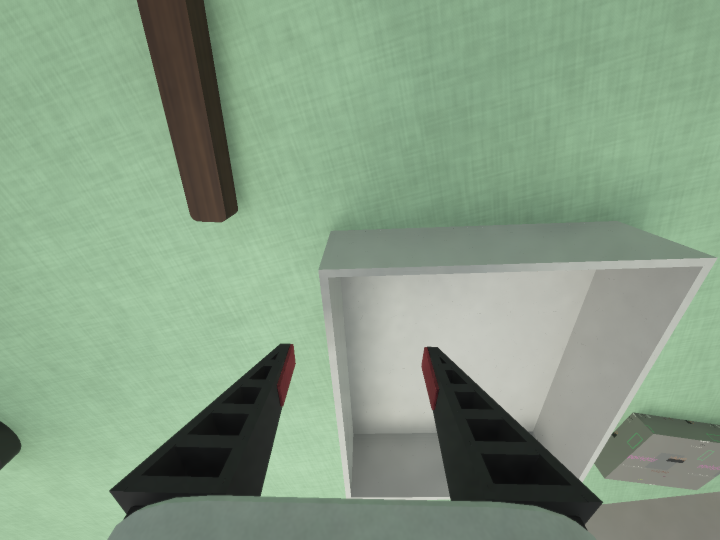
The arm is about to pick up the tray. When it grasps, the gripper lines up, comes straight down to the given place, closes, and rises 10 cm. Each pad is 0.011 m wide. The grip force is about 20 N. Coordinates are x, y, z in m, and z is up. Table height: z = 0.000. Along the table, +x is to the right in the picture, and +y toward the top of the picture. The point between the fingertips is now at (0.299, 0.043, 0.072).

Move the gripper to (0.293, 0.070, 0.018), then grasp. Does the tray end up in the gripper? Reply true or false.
false

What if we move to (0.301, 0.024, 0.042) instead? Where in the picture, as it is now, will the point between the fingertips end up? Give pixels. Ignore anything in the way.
(364, 341)

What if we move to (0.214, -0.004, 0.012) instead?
(241, 342)
